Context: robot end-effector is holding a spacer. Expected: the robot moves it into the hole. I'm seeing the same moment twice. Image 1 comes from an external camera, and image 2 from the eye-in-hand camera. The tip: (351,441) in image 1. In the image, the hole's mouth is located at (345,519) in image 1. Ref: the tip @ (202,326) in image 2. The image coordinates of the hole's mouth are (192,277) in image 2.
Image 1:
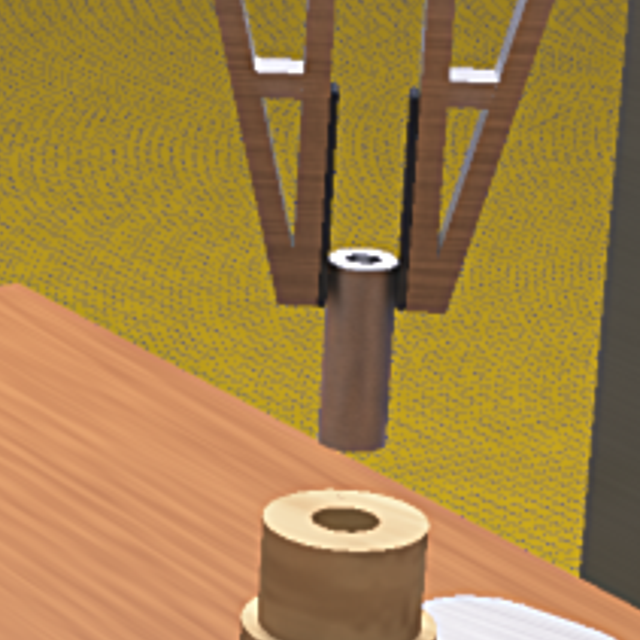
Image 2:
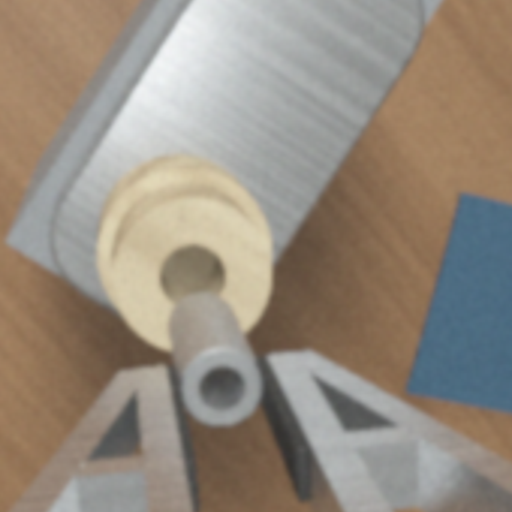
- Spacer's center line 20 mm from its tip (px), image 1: (361,285)
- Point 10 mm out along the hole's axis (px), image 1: (350,444)
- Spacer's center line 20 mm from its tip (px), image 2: (218,378)
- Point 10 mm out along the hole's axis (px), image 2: (199,295)
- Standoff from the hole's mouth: 11.7 mm
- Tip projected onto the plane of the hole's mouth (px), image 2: (194,302)
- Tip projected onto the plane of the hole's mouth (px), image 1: (346,529)

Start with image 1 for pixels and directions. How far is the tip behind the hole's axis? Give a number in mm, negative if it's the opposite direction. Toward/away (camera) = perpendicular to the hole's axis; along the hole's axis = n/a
-3.4

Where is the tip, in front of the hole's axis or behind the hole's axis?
In front

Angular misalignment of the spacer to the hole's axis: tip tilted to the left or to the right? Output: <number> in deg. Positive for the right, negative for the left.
0

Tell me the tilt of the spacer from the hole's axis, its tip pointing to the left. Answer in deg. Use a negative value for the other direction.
0
